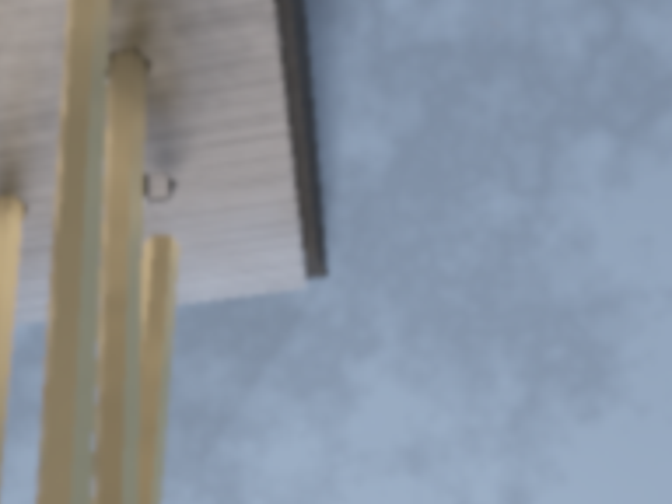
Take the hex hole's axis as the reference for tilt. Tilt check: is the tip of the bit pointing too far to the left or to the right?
right
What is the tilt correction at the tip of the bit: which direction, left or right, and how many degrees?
Left, 3°
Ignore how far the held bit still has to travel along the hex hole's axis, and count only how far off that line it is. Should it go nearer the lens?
No
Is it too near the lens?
Yes
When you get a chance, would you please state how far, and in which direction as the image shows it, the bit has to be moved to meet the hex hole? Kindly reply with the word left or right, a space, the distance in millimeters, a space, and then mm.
left 1 mm
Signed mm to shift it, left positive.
1 mm
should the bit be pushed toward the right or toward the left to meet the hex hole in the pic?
toward the left
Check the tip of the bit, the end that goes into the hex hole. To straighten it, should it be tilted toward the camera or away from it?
Away from it
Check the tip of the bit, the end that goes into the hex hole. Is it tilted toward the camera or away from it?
Toward the camera
